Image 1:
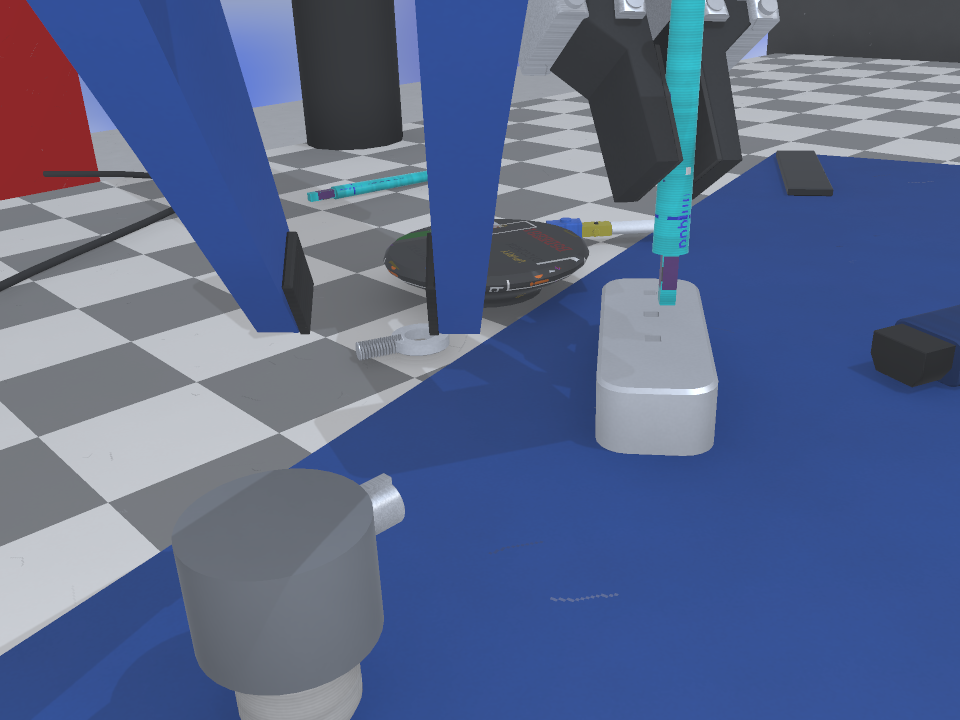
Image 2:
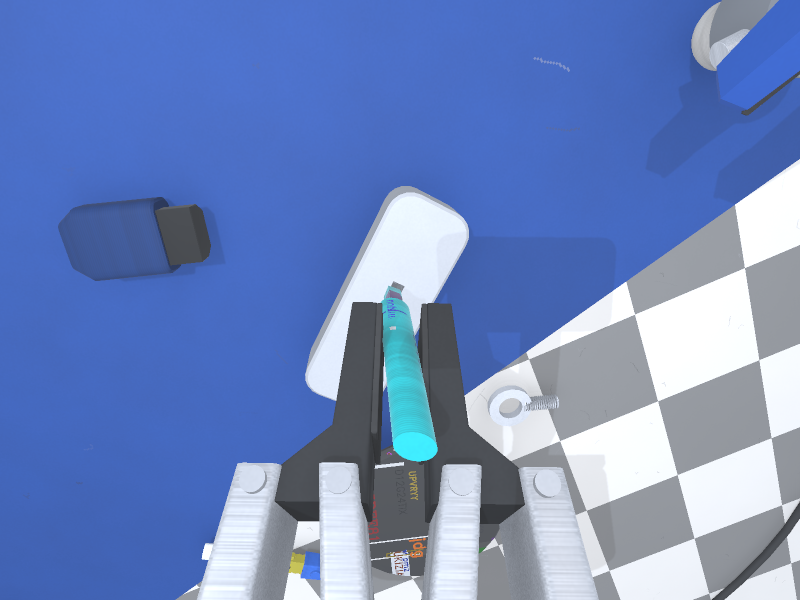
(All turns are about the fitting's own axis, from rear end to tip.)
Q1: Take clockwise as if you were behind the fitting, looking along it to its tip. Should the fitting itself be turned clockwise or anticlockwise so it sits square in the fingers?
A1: anticlockwise
